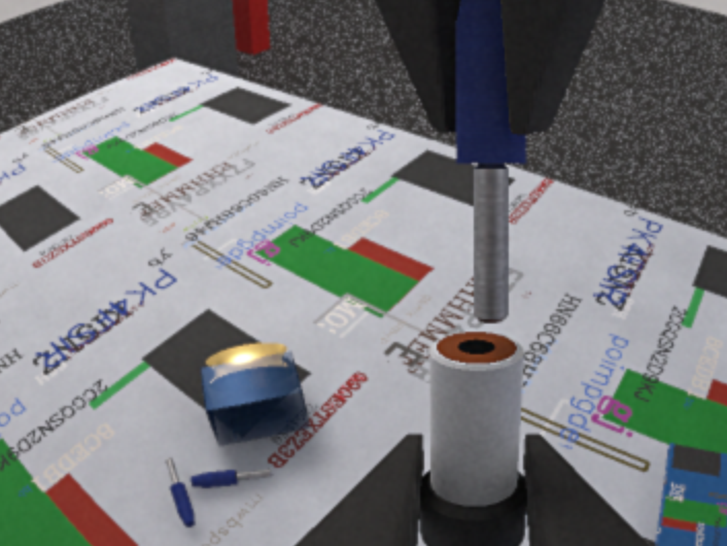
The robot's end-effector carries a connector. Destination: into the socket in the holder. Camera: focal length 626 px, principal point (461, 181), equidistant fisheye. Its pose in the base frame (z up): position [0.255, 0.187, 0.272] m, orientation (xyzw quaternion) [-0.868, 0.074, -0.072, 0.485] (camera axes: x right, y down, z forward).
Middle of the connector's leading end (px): (490, 320)
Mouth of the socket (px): (476, 347)
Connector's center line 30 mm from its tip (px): (490, 58)
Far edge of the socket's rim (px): (477, 339)
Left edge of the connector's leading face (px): (478, 320)
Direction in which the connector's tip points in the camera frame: [0.00, 1.00, 0.01]
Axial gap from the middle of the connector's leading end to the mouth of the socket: 3 mm
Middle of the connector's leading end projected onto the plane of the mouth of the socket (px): (490, 343)

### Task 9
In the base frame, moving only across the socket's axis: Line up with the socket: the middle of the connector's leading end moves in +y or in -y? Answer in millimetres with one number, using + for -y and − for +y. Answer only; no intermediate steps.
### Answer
1

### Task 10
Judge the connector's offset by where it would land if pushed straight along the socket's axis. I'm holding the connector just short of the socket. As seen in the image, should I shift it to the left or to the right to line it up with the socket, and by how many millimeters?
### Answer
To the left, 2 mm

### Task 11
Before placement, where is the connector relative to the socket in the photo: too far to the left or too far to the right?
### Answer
It's too far to the right.

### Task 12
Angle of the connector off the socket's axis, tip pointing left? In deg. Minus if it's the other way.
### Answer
-1

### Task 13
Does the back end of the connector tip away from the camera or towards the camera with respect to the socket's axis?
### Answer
Away

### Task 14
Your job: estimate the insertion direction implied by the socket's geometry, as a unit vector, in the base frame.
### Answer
[-0.04, -0.39, -0.92]

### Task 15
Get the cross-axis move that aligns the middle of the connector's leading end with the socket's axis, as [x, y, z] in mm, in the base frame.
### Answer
[-1.7, -0.5, 0.3]

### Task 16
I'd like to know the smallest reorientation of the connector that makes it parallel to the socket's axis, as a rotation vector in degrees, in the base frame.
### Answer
[8, -1, 0]
